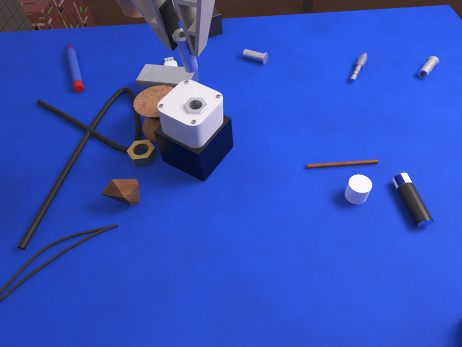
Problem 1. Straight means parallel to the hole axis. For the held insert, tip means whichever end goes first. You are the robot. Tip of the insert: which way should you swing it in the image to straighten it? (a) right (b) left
b
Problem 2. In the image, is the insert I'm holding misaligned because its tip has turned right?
Yes
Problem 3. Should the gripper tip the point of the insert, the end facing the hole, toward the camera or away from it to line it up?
Toward the camera
